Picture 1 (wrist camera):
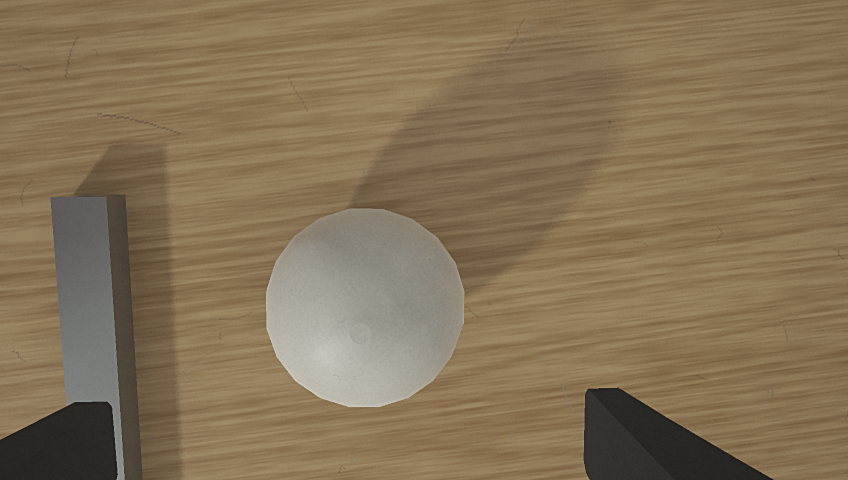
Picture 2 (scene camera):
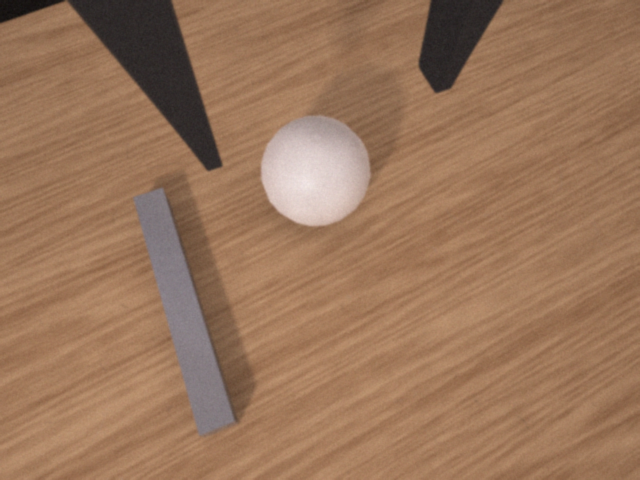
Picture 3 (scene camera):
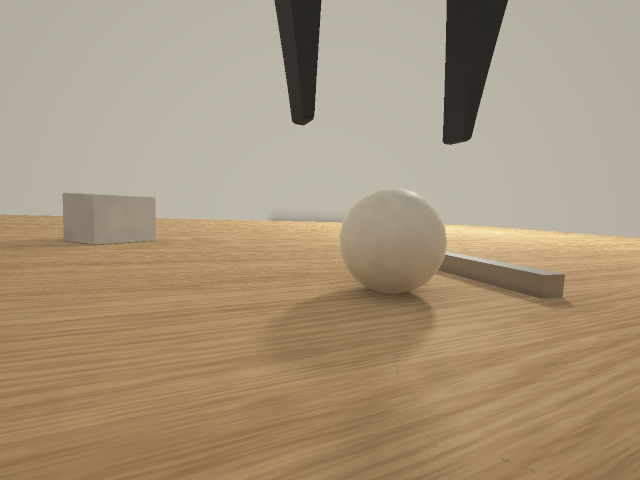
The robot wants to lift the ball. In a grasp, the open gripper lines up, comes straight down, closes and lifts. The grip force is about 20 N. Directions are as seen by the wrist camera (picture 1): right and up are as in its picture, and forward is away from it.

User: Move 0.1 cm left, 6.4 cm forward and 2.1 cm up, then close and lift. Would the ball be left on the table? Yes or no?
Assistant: No

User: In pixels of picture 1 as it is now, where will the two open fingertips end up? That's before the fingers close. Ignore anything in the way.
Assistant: [220, 300] and [526, 293]

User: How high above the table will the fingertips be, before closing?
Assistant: 1.9 cm
